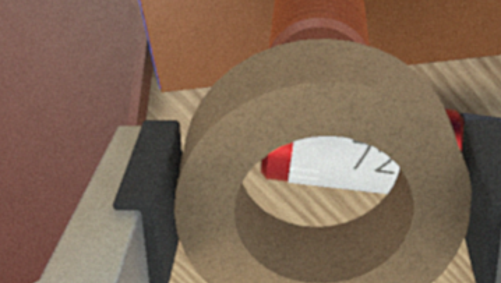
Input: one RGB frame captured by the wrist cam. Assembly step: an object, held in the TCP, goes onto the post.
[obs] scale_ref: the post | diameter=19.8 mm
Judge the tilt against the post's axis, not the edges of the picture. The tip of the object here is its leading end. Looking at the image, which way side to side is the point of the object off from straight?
Left
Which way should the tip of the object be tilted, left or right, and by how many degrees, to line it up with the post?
Right, 3 degrees
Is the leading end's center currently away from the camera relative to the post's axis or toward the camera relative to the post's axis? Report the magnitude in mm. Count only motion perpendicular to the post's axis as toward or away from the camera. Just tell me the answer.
11.8 mm away
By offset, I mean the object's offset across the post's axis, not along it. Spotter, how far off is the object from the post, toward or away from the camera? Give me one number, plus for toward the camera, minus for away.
-11.8 mm
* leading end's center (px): (319, 160)
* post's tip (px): (319, 68)
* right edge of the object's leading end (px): (452, 156)
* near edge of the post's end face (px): (319, 26)
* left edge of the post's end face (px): (273, 68)
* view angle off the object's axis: 33°
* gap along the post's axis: 13.2 mm
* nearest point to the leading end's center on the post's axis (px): (319, 103)
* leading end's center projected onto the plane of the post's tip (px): (319, 123)
